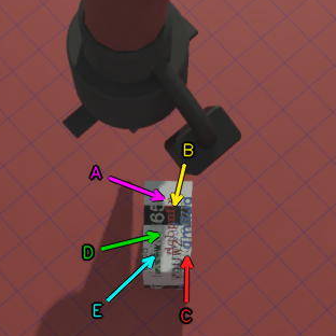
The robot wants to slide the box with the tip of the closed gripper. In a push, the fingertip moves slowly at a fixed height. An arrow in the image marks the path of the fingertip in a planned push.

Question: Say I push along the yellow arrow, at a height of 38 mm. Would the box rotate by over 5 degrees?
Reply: No.

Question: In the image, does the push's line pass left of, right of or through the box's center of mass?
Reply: Through it

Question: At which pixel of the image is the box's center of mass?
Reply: (167, 236)

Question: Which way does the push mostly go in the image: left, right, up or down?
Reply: down

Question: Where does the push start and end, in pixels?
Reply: From (184, 165) to (174, 204)
